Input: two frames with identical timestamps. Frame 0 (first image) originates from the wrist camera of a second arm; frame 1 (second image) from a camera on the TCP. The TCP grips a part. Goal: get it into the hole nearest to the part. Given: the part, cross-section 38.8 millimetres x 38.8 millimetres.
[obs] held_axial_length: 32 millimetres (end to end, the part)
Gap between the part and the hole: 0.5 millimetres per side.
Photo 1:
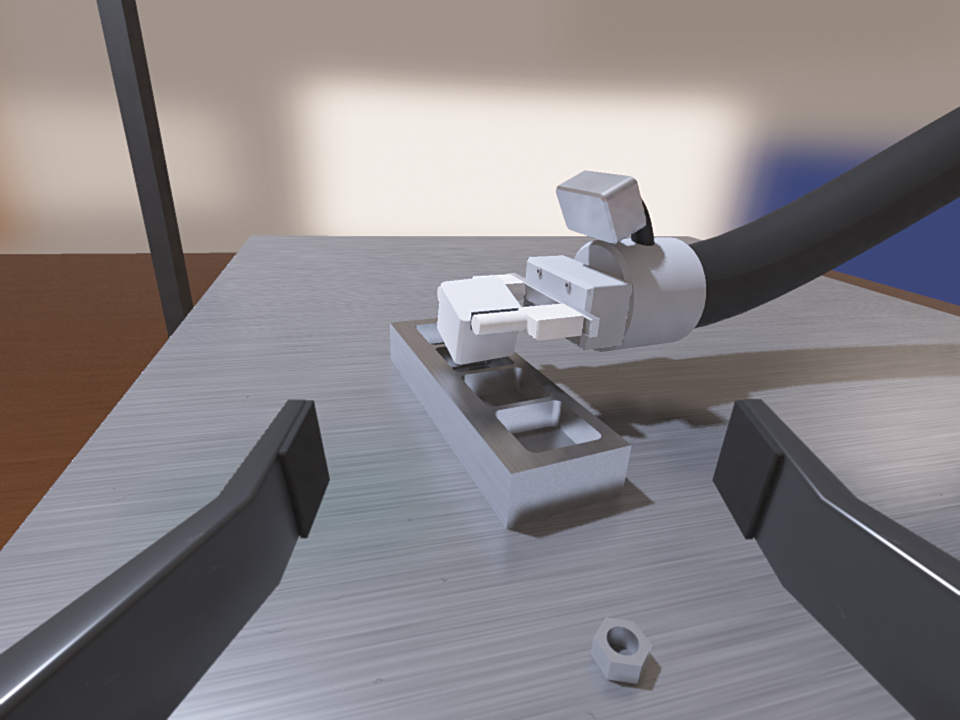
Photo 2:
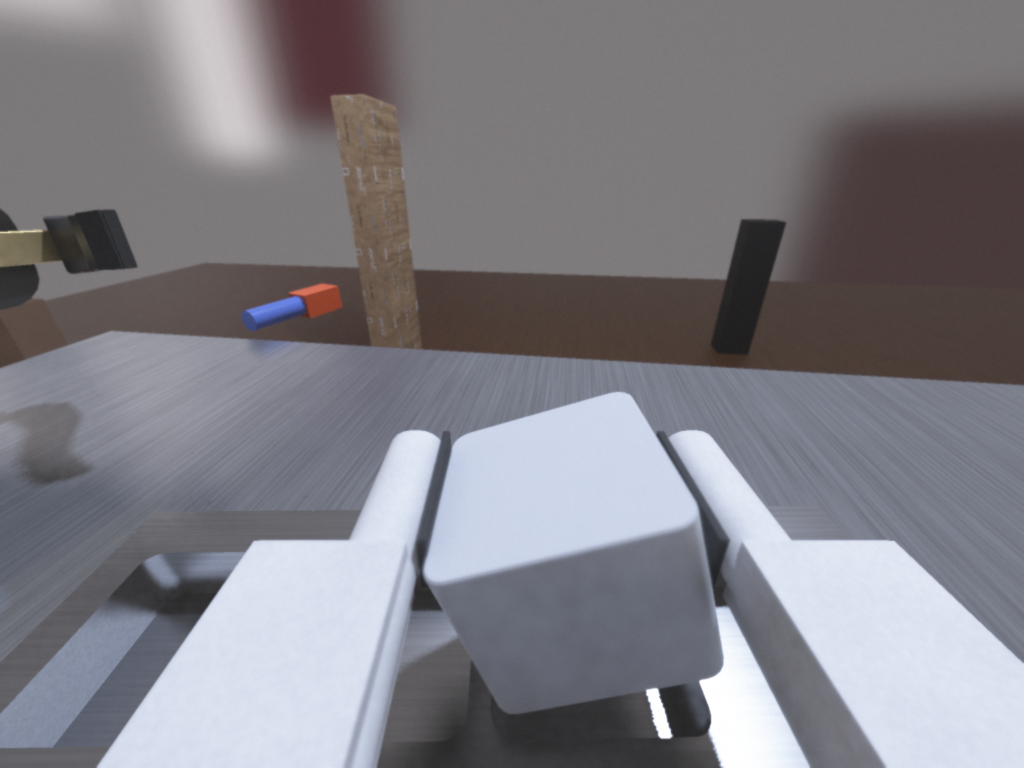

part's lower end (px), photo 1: x=475, y=339
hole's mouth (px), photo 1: x=474, y=355
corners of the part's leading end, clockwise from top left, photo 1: x=435, y=325, x=491, y=317, x=516, y=355, x=456, y=365
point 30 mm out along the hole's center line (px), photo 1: x=476, y=310
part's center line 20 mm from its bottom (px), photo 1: x=478, y=314
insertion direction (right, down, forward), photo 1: [-0.05, 0.91, 0.40]
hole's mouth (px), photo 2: x=585, y=624
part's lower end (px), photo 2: x=588, y=591
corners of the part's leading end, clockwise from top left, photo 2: x=500, y=540, x=653, y=503, x=734, y=676, x=495, y=719
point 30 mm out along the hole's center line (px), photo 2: x=599, y=521
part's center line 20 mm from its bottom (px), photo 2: x=563, y=519
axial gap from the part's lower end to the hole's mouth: 10.7 mm
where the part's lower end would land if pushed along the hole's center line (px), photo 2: x=584, y=624
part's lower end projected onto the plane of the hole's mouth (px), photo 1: x=474, y=355
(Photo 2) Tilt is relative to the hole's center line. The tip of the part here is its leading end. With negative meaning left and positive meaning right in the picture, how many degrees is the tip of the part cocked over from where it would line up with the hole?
18°
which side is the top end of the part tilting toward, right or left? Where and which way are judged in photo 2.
left
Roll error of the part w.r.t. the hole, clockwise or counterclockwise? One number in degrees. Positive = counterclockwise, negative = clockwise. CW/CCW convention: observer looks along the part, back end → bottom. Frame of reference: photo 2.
-1
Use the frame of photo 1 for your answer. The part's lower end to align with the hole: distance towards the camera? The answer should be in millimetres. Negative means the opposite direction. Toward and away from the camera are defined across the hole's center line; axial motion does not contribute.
-0.2
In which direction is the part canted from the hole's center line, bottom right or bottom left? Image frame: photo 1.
left
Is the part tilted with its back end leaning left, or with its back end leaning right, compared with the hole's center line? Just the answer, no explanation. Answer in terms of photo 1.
right
